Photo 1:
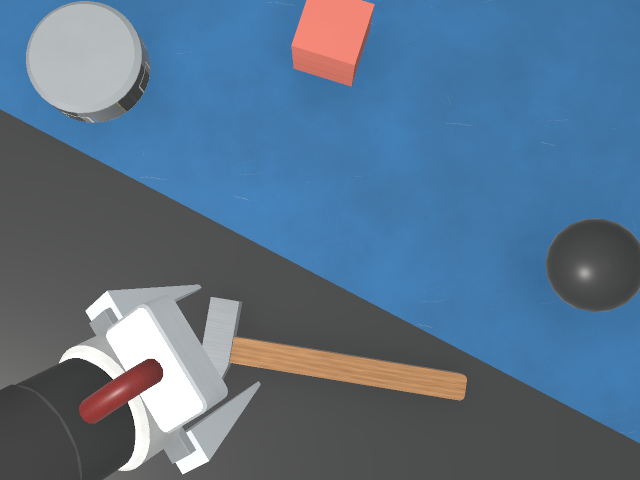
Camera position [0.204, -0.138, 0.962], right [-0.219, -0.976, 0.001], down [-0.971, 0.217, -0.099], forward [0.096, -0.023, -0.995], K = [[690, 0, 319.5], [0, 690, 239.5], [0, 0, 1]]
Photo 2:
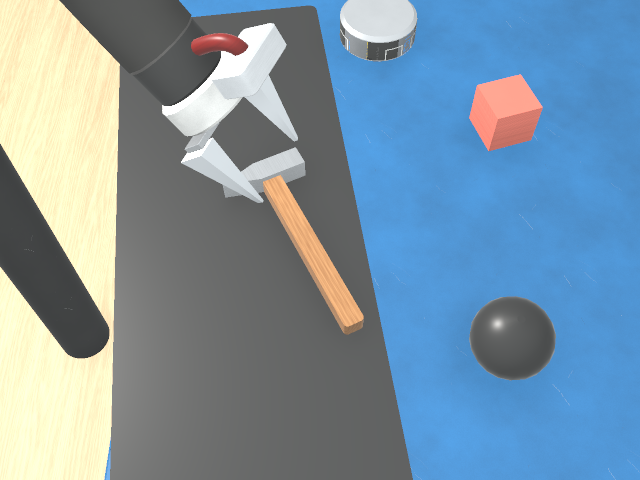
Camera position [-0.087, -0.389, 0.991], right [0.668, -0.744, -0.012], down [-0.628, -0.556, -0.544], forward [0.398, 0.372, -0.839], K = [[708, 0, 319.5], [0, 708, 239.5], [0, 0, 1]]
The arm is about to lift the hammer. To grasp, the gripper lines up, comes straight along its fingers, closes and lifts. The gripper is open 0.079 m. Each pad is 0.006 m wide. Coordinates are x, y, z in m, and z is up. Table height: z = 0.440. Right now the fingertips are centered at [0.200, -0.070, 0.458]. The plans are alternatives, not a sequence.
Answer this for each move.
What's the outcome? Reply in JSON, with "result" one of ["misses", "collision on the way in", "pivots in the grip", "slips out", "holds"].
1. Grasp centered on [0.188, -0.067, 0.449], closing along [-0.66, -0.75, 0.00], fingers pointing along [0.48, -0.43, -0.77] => {"result": "holds"}
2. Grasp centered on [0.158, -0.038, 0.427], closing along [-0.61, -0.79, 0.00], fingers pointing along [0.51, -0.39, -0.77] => {"result": "collision on the way in"}
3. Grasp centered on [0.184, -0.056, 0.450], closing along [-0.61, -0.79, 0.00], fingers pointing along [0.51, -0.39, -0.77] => {"result": "holds"}
